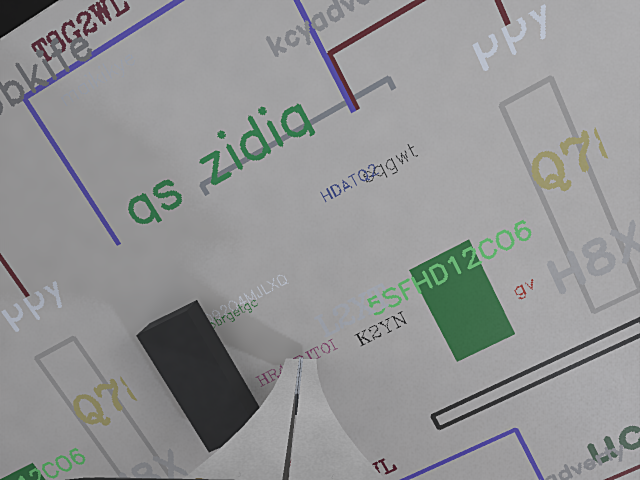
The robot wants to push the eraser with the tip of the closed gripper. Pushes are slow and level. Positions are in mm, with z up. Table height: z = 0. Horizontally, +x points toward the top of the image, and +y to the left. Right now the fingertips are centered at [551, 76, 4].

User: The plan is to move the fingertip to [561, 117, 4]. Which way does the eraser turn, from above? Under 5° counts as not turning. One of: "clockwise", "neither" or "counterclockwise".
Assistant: counterclockwise
